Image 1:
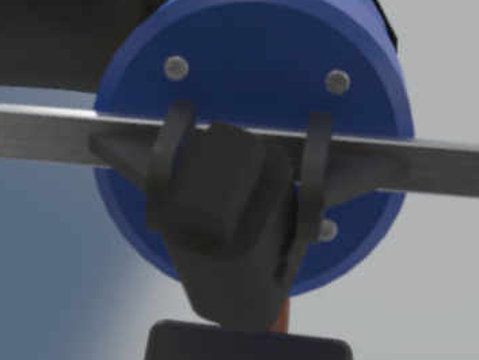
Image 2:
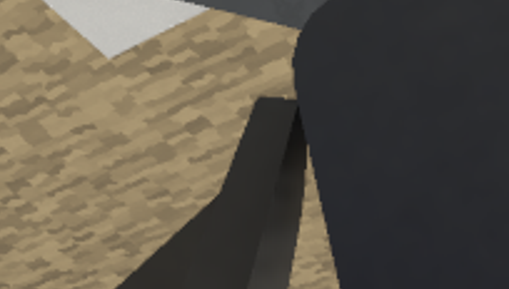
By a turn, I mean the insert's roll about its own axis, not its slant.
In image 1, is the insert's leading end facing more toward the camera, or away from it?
toward
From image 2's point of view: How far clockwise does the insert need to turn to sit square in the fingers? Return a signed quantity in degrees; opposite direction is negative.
17.0
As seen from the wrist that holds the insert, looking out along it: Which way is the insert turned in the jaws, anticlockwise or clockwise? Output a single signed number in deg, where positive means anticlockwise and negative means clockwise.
17.0
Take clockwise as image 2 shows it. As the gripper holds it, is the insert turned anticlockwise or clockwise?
anticlockwise
